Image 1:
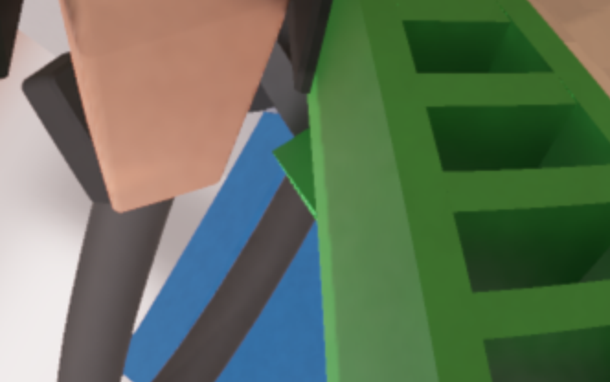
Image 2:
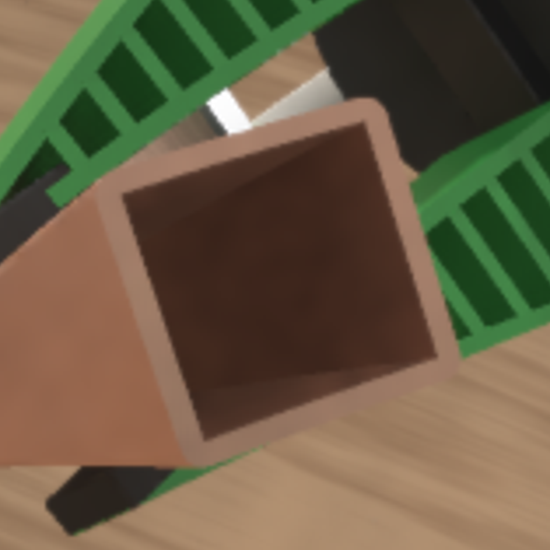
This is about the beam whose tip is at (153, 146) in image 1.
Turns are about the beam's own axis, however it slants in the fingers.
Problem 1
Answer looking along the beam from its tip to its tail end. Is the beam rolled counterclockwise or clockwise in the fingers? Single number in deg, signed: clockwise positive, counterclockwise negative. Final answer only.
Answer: 19
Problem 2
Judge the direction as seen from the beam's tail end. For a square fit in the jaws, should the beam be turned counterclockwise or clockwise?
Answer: Clockwise
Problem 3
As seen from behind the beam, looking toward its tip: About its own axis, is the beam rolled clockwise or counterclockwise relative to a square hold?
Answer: Counterclockwise
